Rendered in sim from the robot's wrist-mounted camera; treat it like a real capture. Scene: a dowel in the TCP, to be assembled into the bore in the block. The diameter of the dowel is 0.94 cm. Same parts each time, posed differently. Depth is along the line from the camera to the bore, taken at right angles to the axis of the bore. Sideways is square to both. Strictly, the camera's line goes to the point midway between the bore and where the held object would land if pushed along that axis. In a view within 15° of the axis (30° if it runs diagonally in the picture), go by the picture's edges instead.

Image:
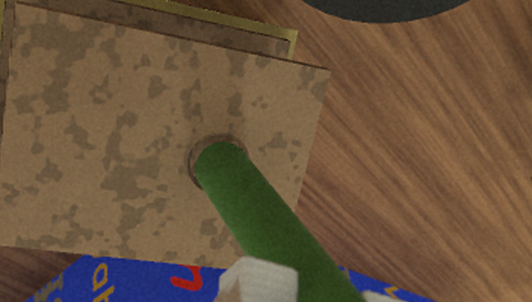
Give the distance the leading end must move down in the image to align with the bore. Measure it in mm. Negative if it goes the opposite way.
-0.2
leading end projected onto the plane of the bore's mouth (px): (219, 164)

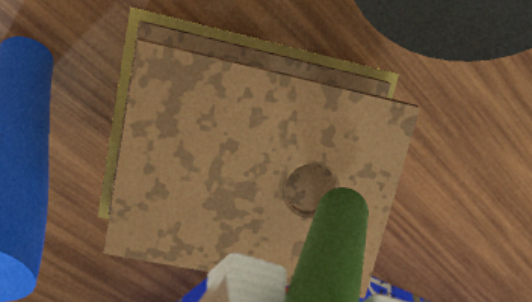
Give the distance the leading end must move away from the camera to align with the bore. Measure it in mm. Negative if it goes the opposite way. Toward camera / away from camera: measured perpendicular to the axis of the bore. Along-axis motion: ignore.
-3.4
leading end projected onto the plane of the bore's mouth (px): (333, 197)

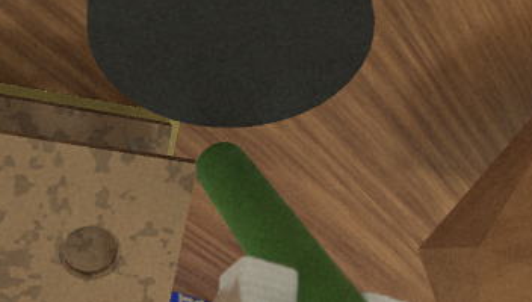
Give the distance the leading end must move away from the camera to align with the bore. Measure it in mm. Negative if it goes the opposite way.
7.7
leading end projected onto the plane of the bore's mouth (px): (211, 153)

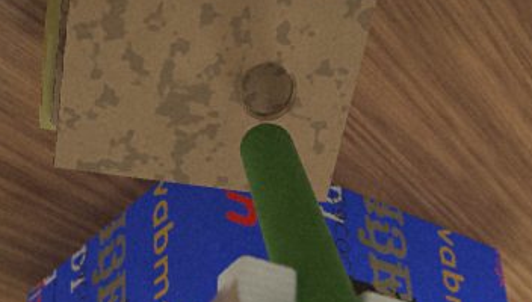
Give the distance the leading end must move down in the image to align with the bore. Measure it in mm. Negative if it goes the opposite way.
-6.2
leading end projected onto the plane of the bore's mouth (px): (252, 126)

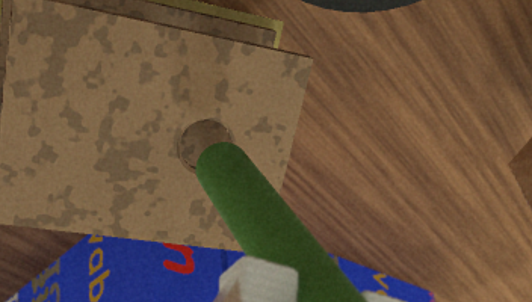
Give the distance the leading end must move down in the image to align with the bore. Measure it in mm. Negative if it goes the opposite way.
0.0
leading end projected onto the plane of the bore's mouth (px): (206, 146)
